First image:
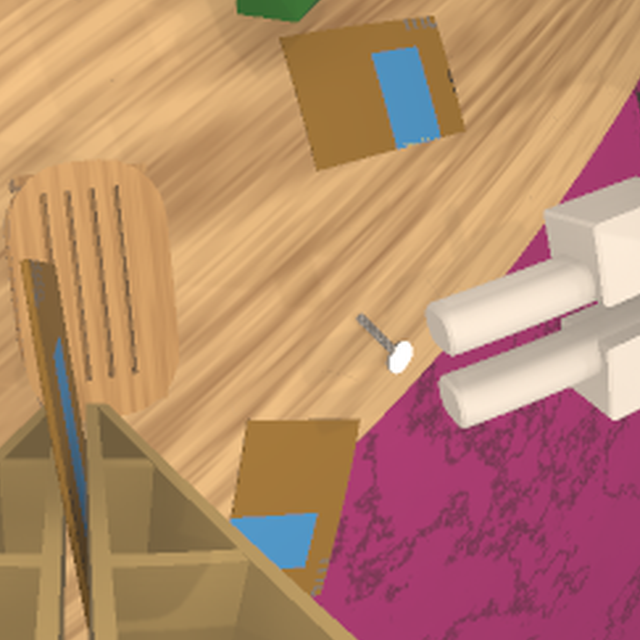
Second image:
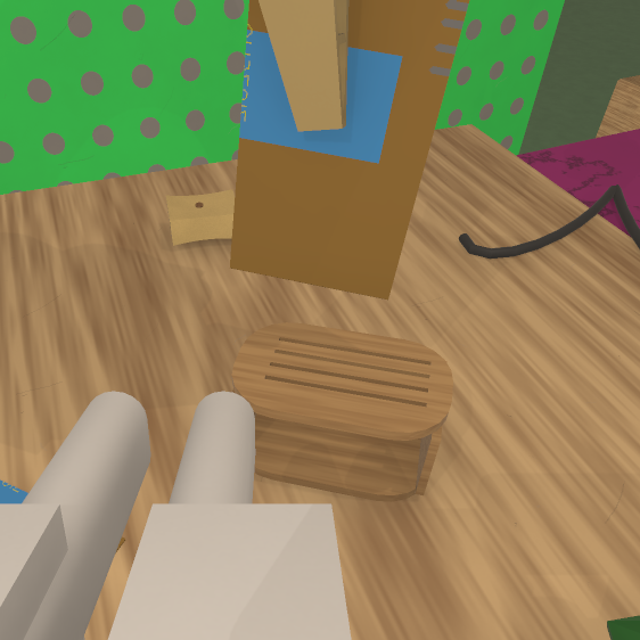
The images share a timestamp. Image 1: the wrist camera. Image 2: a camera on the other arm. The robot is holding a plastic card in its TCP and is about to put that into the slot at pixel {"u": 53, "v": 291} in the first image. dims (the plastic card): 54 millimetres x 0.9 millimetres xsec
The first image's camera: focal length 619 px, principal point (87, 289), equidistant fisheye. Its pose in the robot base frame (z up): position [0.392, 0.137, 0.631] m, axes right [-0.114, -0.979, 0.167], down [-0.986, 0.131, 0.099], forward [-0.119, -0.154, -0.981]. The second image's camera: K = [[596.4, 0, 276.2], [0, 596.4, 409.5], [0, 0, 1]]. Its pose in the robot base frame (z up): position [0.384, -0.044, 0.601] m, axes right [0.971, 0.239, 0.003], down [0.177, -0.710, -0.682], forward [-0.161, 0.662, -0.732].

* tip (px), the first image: (71, 373)
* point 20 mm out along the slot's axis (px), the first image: (62, 299)
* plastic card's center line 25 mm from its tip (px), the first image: (71, 393)
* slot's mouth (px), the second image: (353, 350)
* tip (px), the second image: (308, 283)
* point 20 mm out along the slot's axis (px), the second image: (359, 305)
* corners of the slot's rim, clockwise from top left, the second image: (281, 337), (429, 361), (429, 364), (280, 340)
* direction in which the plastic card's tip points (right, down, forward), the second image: [-0.12, 0.76, 0.64]
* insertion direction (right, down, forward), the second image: [0.00, 0.68, 0.73]
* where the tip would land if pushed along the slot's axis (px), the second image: (305, 341)
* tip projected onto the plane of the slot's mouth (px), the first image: (59, 352)
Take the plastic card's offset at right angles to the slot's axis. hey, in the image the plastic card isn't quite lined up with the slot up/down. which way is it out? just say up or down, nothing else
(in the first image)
down
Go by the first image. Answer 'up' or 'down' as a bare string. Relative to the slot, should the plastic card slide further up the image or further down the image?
up
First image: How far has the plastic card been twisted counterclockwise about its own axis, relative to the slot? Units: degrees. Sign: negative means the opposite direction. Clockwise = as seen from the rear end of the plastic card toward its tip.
2
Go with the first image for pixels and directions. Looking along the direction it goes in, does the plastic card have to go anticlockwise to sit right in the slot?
No
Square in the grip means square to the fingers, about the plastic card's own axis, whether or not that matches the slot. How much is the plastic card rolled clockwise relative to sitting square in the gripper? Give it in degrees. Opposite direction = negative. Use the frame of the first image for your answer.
-10
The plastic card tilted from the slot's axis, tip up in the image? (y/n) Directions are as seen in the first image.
no
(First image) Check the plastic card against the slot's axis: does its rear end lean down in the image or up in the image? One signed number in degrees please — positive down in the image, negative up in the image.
-4
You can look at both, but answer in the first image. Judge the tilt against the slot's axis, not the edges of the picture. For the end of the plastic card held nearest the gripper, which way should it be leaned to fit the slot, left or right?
right
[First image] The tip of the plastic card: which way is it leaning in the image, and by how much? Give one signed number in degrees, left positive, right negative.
-9°
